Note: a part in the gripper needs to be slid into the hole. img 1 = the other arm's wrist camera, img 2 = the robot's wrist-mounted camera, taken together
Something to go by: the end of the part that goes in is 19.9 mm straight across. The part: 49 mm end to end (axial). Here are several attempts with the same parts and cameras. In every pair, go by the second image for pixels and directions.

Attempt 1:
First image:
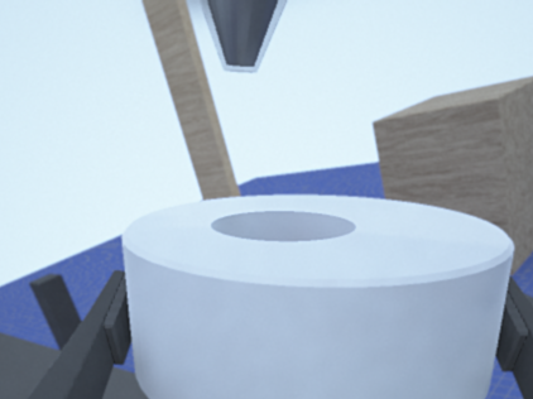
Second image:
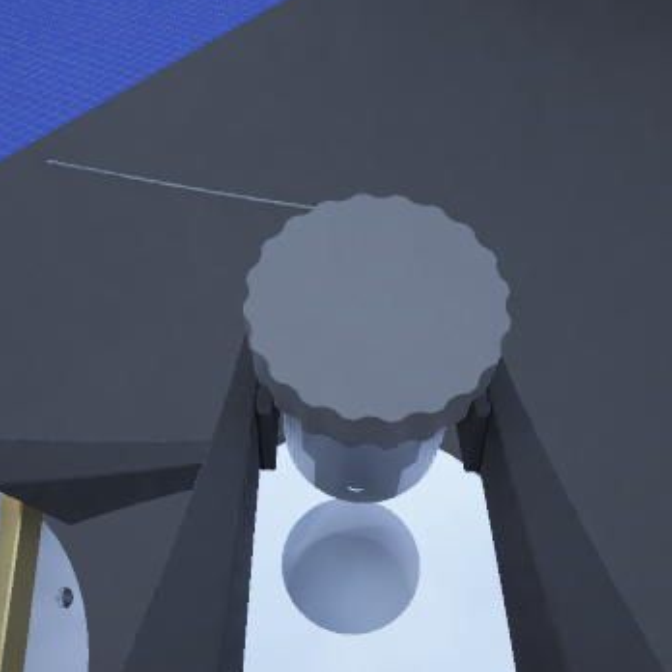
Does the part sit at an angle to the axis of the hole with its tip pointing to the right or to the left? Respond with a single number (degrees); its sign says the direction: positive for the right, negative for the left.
-1

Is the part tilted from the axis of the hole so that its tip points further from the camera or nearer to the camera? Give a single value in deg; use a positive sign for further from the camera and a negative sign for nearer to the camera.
2

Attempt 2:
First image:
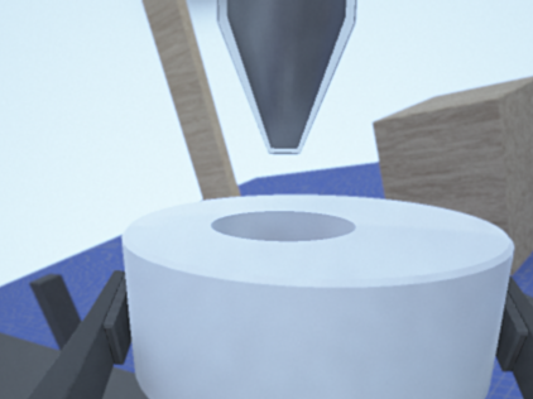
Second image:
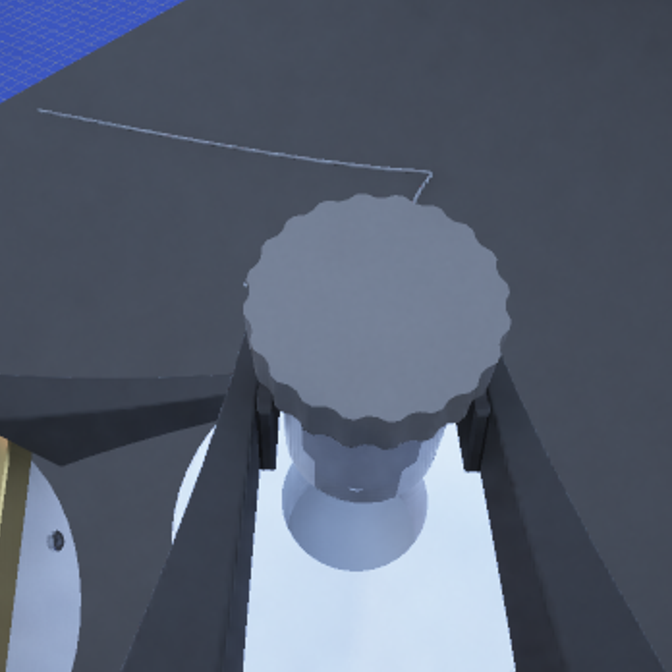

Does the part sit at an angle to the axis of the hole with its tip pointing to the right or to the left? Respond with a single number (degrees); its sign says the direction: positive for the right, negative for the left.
0

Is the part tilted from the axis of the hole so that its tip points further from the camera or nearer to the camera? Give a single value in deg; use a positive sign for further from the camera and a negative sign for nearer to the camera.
0

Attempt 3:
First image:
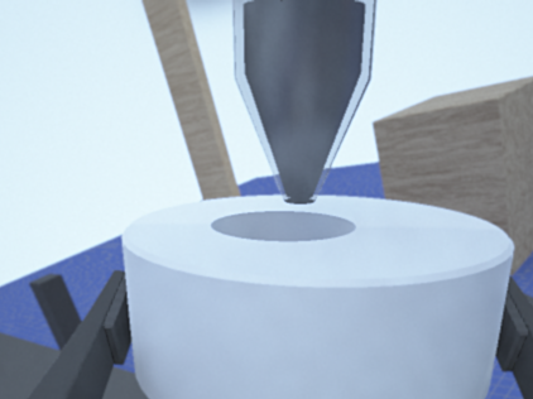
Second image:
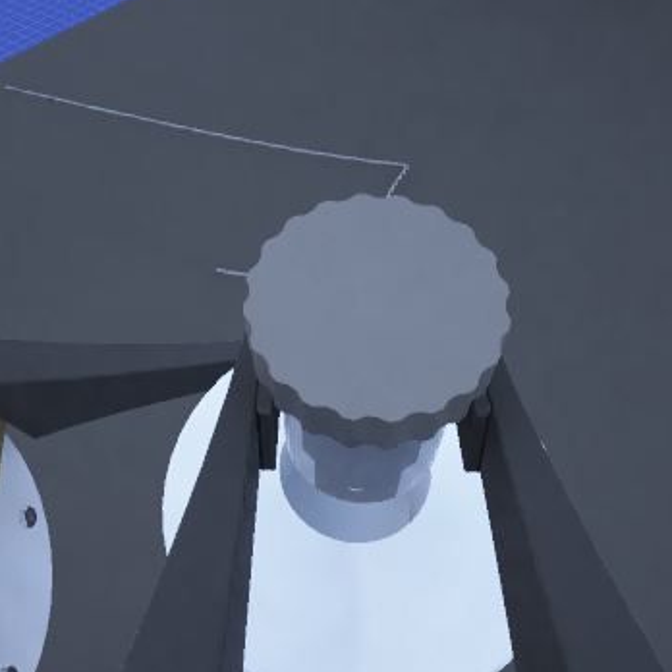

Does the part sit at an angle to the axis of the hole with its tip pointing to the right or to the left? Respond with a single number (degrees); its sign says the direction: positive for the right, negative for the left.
3

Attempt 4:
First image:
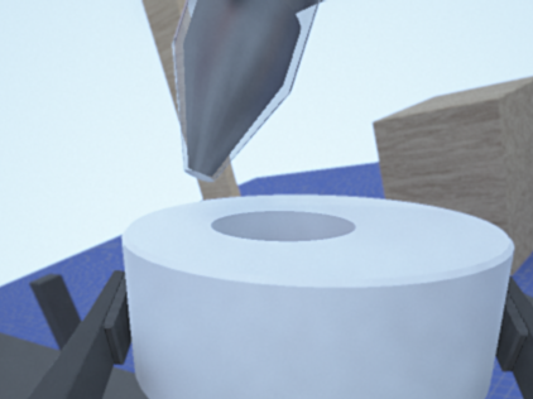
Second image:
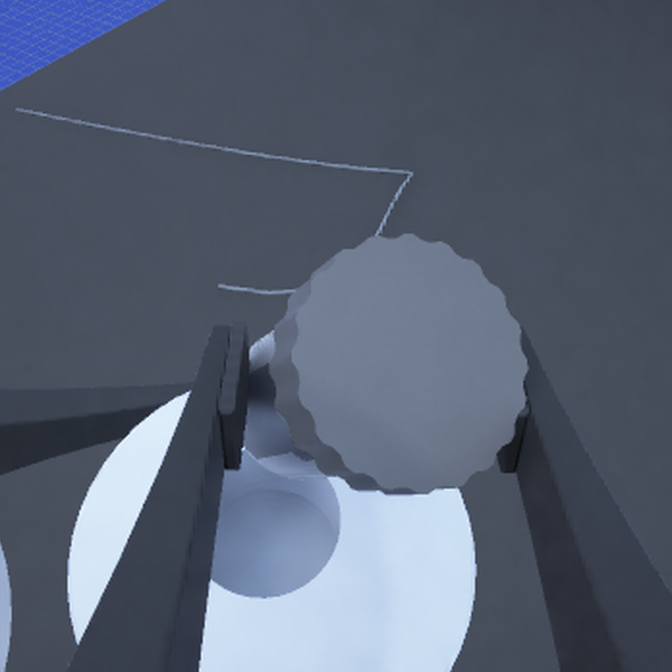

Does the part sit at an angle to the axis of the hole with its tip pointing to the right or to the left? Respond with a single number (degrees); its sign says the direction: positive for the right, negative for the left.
-17

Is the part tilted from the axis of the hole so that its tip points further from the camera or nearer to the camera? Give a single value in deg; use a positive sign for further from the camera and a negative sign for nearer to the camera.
21

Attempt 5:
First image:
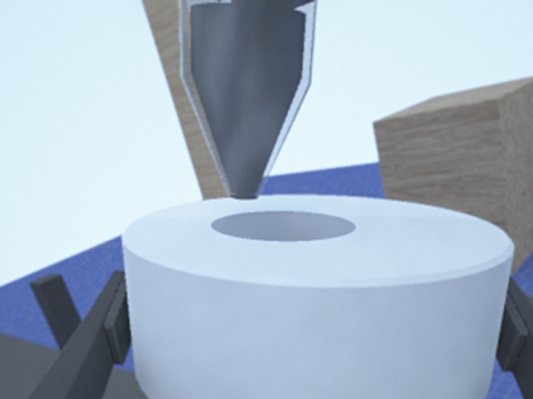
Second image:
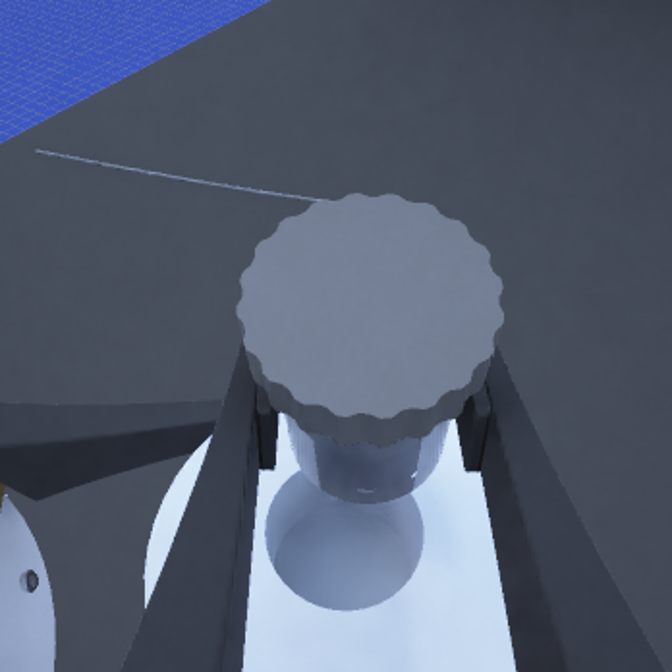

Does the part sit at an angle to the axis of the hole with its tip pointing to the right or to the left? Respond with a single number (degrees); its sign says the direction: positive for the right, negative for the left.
2

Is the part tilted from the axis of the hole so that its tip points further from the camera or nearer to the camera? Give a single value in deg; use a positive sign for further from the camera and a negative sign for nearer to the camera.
3
